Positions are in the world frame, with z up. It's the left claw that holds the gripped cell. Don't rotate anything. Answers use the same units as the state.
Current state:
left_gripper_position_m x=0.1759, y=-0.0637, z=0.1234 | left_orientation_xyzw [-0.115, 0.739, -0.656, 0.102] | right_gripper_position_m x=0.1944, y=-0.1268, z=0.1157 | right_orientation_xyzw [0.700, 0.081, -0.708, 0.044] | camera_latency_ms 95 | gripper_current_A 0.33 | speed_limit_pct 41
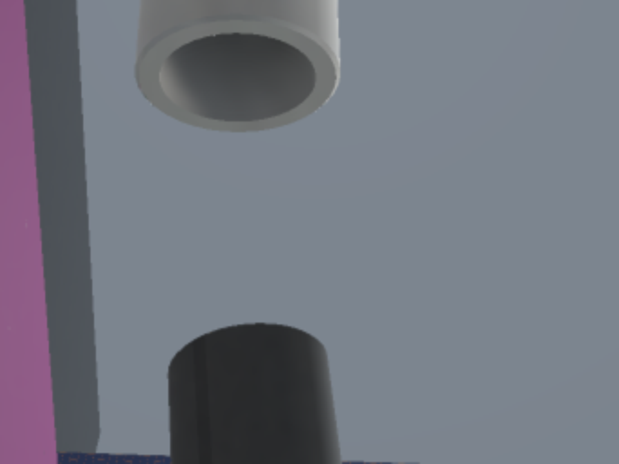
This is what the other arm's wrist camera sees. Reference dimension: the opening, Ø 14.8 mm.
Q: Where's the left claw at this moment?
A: x=0.1759, y=-0.0637, z=0.1234
